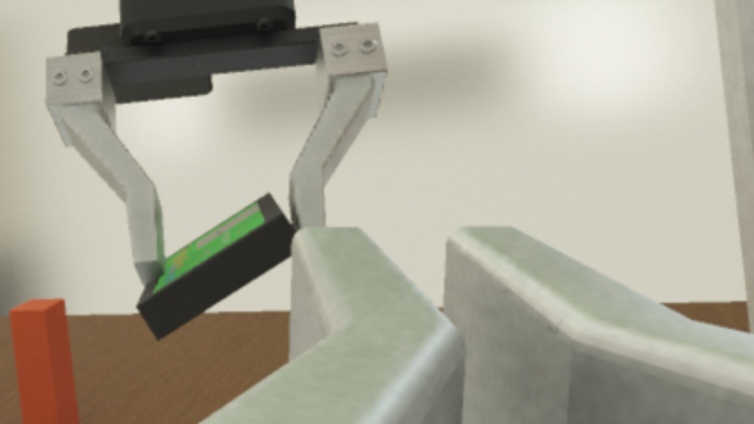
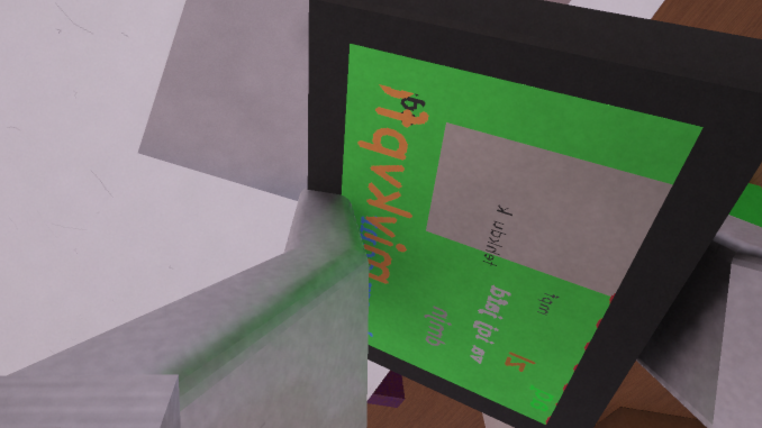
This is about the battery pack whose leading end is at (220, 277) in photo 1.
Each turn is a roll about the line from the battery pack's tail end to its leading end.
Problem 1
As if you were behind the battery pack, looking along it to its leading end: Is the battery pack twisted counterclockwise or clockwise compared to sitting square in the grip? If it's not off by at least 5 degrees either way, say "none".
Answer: clockwise

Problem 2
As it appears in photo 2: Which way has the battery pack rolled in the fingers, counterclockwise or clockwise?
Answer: clockwise
